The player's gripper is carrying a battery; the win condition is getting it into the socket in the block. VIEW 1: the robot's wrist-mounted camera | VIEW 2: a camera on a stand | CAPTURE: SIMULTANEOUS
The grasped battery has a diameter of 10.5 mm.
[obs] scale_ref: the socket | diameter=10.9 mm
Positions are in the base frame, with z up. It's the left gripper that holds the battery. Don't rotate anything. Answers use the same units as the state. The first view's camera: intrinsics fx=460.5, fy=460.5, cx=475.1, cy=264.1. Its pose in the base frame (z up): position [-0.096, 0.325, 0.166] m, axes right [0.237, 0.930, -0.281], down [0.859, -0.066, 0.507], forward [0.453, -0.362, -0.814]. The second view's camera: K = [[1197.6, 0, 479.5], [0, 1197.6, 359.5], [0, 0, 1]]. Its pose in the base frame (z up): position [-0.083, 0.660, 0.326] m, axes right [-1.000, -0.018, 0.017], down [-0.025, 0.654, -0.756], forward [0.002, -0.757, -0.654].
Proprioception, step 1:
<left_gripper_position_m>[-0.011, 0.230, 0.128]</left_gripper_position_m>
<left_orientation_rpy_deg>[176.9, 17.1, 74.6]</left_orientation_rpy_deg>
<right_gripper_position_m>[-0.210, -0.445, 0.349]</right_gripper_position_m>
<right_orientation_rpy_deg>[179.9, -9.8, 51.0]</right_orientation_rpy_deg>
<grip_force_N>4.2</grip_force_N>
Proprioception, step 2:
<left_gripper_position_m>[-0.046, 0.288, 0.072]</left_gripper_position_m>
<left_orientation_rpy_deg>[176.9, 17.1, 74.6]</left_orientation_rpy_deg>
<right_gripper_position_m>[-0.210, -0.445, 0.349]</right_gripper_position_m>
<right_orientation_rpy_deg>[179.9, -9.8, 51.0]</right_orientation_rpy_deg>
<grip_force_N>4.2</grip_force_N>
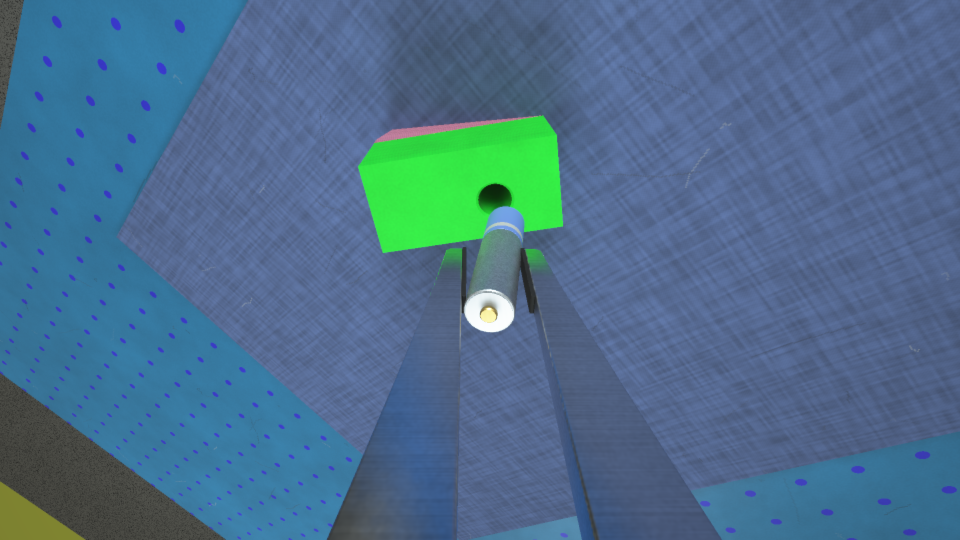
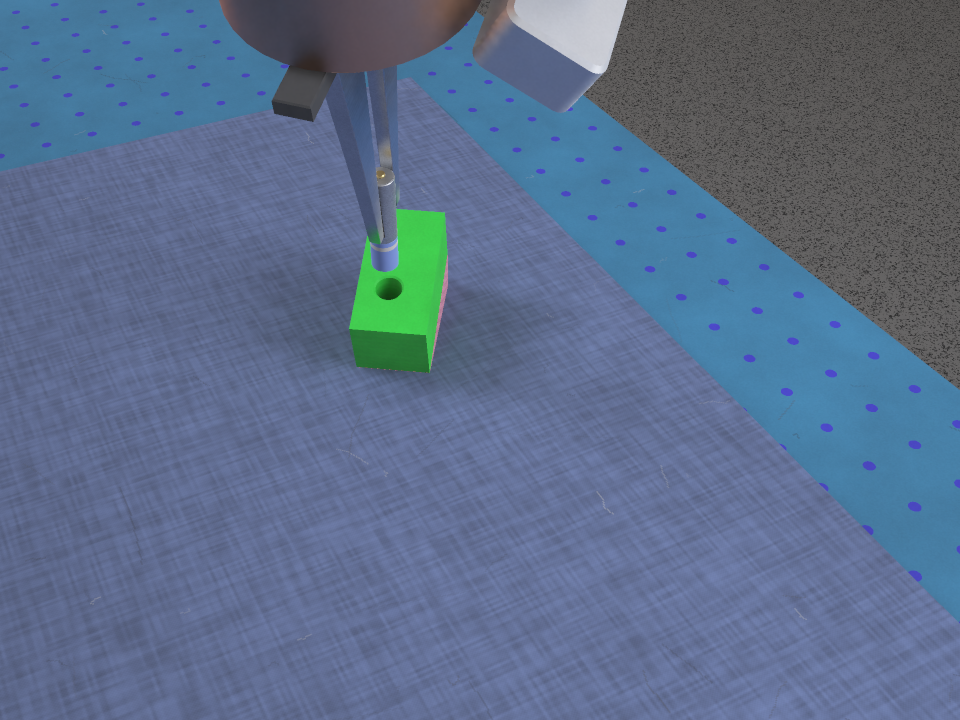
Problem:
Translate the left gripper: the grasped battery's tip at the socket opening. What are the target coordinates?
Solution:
[-0.046, 0.280, 0.054]
